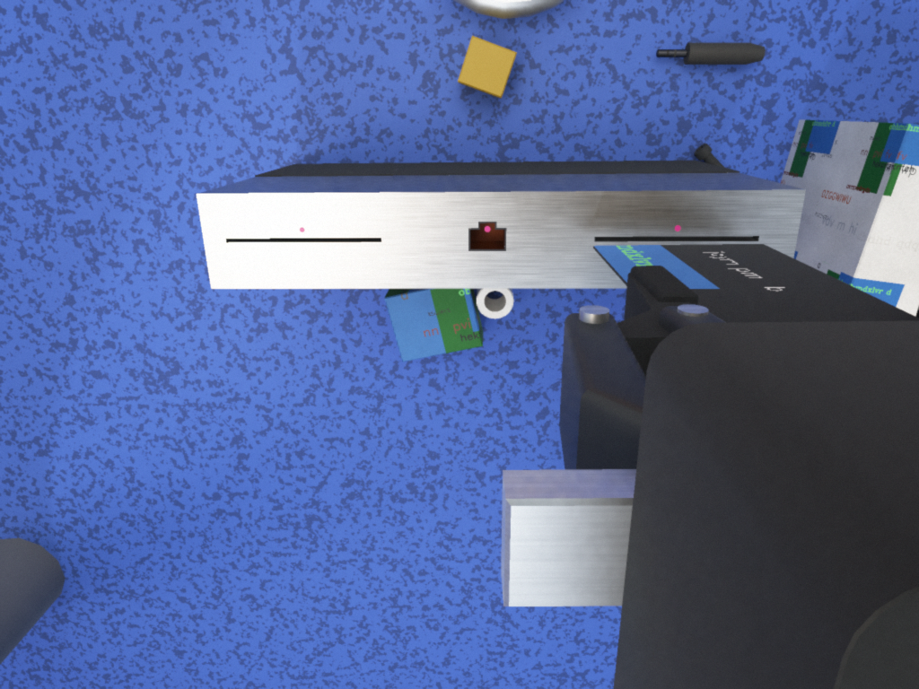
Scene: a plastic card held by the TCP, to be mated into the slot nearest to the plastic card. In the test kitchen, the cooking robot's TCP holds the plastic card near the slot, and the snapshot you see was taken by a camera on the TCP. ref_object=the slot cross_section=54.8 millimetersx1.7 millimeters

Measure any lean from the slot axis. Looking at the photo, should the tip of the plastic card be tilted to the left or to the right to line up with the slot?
To the right.

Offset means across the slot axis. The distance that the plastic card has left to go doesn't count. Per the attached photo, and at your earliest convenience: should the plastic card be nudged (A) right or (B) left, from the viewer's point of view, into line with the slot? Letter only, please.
A

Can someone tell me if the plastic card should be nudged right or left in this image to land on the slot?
It should be nudged right.

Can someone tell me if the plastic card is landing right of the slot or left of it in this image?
It's landing left of it.
